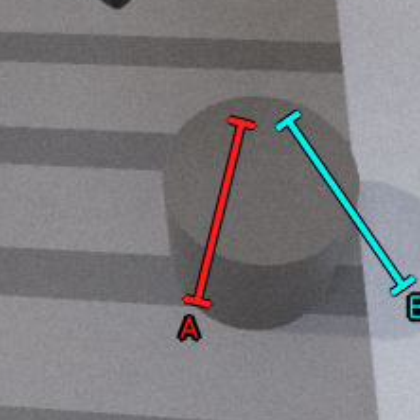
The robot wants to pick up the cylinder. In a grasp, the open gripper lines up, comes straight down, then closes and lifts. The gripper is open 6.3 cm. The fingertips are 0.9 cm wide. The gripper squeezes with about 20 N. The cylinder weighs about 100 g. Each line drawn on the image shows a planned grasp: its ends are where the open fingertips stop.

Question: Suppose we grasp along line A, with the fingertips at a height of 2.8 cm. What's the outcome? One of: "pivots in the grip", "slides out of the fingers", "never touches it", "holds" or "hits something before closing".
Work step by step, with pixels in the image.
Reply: Open fingertips: (197, 301) and (241, 122)
Way in: clear.
The fingers overlap it by 2.0 cm from their tips.
Width at the pads: 5.3 cm
Once gripped, the pads press on it about 10° from head-on.
Weight: about 100 g
Center of mass: (255, 214), 1.0 cm horizontally from the middle of where it's gripped
The pads can hold that.
Answer: holds
